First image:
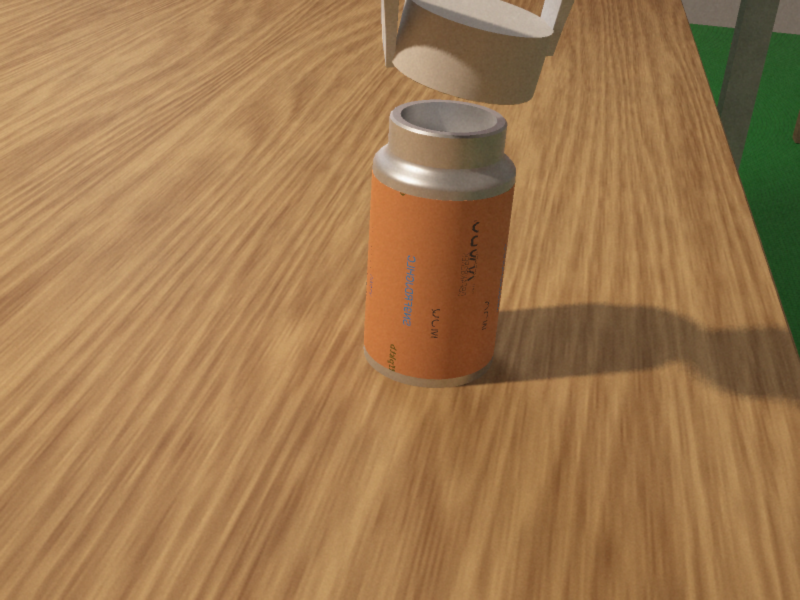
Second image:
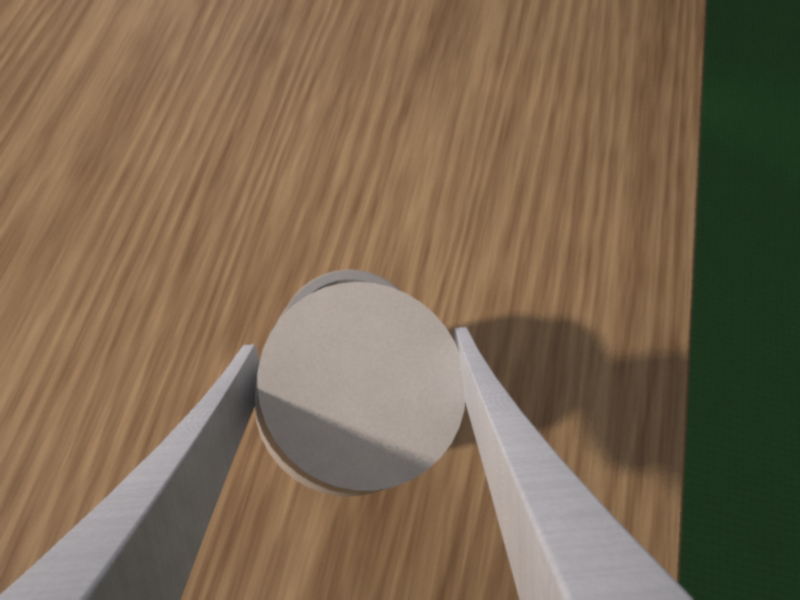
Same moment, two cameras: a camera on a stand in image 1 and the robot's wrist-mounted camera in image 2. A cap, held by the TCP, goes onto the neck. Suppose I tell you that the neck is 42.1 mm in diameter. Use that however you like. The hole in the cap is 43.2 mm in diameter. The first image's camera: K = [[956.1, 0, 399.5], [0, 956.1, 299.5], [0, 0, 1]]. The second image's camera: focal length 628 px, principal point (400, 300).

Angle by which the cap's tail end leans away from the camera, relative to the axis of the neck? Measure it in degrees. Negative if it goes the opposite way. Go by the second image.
-2
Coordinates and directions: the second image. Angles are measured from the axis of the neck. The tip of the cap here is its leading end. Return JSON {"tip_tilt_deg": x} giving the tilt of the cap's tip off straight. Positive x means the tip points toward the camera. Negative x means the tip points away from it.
{"tip_tilt_deg": -2}
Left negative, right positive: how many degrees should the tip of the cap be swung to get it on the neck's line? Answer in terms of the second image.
10°
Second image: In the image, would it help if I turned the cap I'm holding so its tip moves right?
Yes
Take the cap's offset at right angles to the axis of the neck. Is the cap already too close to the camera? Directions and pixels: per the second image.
Yes
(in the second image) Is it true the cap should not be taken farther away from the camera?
No
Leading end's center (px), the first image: (462, 76)
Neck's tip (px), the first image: (448, 116)
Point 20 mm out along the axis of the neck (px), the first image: (453, 60)
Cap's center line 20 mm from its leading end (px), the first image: (479, 15)
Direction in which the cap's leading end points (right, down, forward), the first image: [-0.23, 0.84, 0.49]
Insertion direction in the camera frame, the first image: [-0.06, 0.88, 0.48]
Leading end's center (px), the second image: (349, 399)
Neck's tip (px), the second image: (350, 331)
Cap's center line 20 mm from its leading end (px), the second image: (364, 381)
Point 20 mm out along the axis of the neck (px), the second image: (350, 306)
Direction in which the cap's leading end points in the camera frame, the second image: [-0.24, 0.34, 0.91]
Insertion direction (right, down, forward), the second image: [-0.08, 0.39, 0.92]
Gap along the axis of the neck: 21.9 mm
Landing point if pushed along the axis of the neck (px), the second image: (349, 418)
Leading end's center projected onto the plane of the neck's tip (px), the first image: (456, 141)
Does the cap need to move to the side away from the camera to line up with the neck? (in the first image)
Yes
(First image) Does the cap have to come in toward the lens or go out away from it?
out
